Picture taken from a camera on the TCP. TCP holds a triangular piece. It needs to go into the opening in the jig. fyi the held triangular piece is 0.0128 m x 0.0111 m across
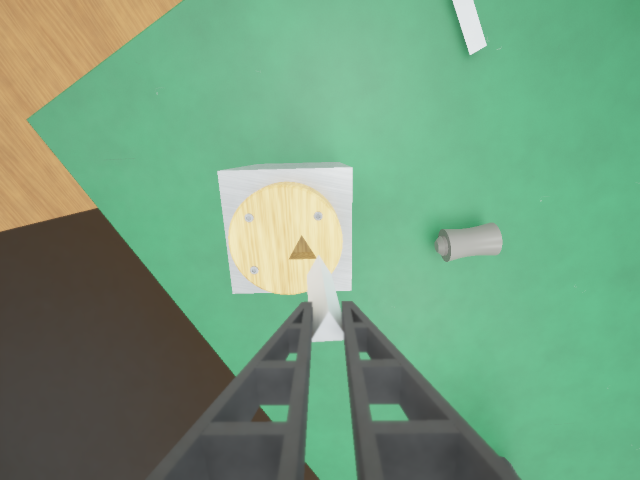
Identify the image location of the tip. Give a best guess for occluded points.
[318, 268]
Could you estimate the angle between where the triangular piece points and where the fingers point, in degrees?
4°
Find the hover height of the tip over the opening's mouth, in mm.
10.2 mm
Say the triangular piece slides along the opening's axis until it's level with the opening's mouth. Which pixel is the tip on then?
[318, 261]
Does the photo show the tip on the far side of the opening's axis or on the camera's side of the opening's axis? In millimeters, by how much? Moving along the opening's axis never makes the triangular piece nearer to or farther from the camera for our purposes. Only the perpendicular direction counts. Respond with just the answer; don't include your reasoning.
Far side, 5.1 mm
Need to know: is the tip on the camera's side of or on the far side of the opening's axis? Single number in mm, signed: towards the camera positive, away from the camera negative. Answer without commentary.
-5.1
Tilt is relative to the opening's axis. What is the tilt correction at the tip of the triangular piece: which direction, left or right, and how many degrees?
Right, 3°
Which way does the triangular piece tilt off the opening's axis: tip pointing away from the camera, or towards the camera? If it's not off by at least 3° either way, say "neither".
neither
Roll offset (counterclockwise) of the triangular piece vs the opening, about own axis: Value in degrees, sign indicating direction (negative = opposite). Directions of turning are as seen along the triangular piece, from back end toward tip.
0
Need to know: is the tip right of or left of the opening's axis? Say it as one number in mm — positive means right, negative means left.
9.4
